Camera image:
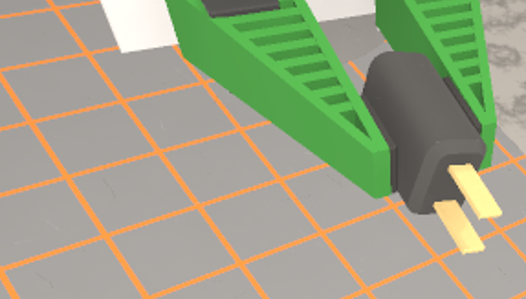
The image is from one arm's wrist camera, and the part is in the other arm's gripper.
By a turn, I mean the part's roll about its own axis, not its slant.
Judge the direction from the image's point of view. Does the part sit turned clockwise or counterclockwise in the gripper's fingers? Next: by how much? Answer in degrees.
16.2° clockwise
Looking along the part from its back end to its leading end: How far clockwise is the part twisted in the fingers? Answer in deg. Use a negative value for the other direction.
-16.2
